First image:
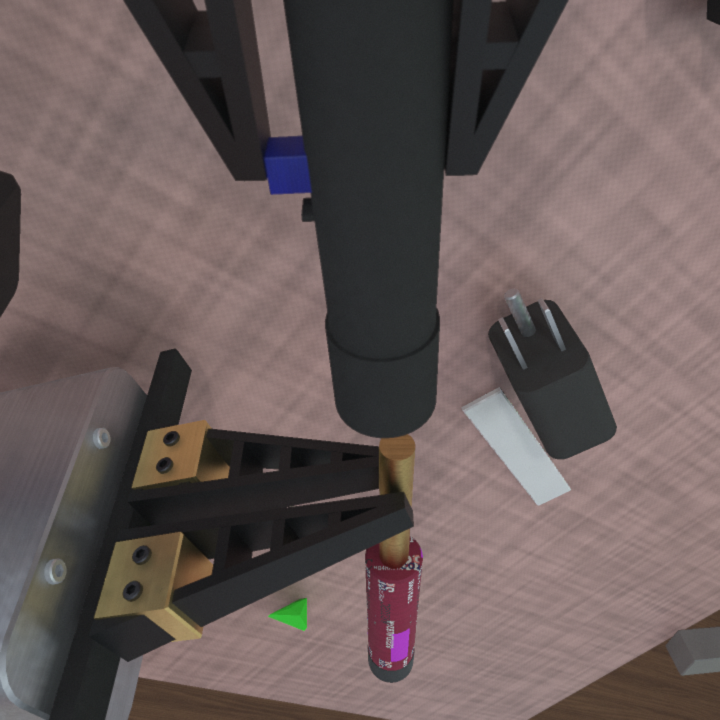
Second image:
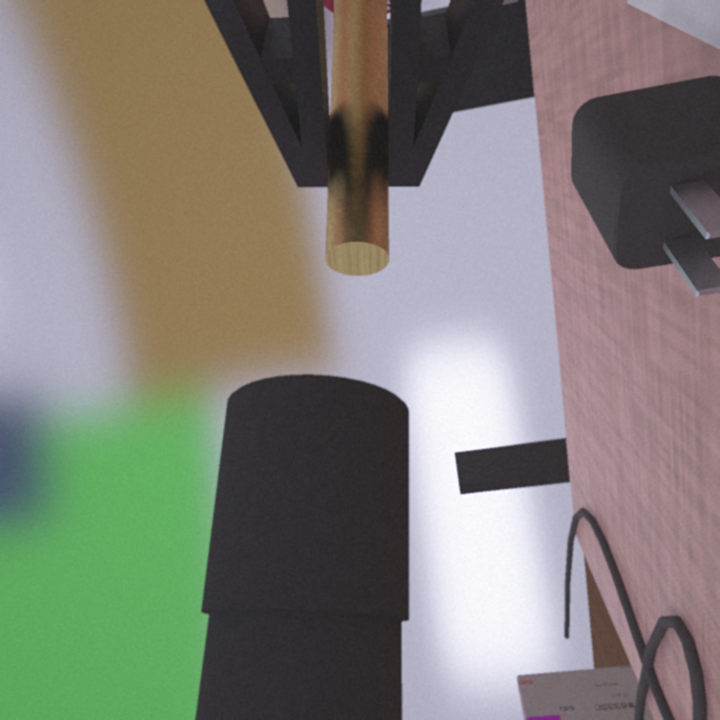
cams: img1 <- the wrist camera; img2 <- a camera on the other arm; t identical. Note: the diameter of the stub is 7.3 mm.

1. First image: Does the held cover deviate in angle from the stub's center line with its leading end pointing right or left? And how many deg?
Right, 2 degrees
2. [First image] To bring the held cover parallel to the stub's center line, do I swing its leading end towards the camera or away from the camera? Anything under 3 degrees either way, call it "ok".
ok
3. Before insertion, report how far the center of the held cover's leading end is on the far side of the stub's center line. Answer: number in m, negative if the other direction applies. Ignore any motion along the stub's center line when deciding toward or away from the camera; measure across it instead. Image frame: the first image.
-0.0036
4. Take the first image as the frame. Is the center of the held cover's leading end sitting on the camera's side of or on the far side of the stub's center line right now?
Camera's side
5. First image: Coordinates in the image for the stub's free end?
[397, 445]
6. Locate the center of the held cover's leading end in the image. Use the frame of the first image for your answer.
[385, 398]
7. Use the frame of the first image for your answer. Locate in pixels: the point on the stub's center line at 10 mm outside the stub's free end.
[398, 413]
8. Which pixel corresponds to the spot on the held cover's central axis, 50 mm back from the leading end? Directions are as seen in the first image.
[374, 133]
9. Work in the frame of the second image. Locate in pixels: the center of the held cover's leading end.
[318, 409]
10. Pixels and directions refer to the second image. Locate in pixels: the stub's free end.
[357, 259]
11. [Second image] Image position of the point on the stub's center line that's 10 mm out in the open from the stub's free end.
[356, 340]
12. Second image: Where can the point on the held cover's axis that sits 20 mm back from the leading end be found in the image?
[305, 627]
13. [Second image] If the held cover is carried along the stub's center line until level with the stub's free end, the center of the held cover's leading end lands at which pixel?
[324, 247]
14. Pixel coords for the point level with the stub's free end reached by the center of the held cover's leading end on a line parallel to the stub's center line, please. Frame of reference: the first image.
[385, 460]
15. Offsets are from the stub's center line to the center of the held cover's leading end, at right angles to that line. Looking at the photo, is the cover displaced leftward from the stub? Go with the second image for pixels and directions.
Yes
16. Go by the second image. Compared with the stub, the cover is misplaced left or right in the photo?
Left
